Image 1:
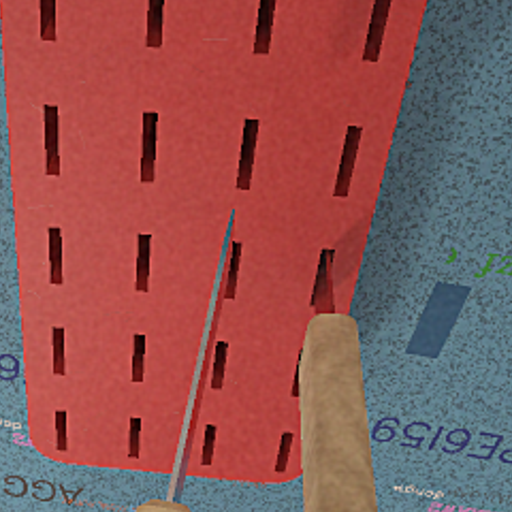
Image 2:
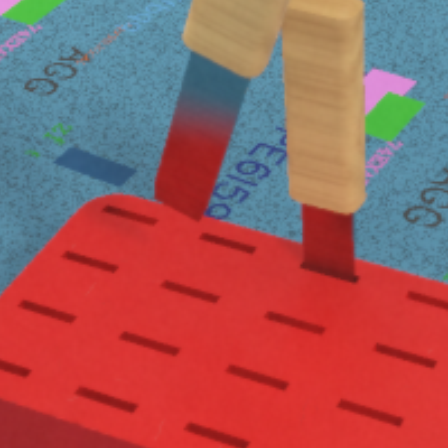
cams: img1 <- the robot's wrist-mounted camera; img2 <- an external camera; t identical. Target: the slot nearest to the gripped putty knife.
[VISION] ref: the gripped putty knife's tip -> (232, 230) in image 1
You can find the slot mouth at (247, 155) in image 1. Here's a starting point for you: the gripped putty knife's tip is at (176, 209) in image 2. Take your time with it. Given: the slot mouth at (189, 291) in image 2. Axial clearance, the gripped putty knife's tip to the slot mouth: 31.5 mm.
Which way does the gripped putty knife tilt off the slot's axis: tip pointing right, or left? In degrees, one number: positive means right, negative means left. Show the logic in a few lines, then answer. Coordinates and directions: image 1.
Tip at (232, 230)
50 mm back along its center line: (185, 445)
If it were straight, that would be at (224, 392)
The difference has a component of 39.4 px left
At about 5.61 px/mm, that's 39.4 / 5.61 = 7.0 mm
Its rear end leans asin(7.0 / 50) = 8° that way, so its tip points right
=> 8
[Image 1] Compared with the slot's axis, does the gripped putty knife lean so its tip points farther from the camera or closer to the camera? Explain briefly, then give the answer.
Tip at (232, 230)
50 mm back along its center line: (185, 445)
If it were straight, that would be at (224, 392)
The difference has a component of 67.1 px farther from the camera
At about 3.99 px/mm, that's 67.1 / 3.99 = 16.8 mm
Its rear end leans asin(16.8 / 50) = 20° that way, so its tip points closer to the camera
=> closer
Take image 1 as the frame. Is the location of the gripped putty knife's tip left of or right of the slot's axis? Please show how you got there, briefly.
Tip at (232, 230), slot at (247, 155)
Gap along the axis ≈ 31.5 mm
Pushed straight in, it lands at (235, 155)
Its miss has a component of 11.6 px left
Scale that way ≈ 4.34 px/mm
Offset = 11.6 / 4.34 = 2.7 mm
=> left
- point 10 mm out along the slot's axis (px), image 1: (246, 177)
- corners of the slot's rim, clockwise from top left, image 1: (244, 118), (259, 119), (249, 190), (235, 188)
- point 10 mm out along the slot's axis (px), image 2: (187, 264)
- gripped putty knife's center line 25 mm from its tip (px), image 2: (193, 153)
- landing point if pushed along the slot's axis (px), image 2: (186, 297)
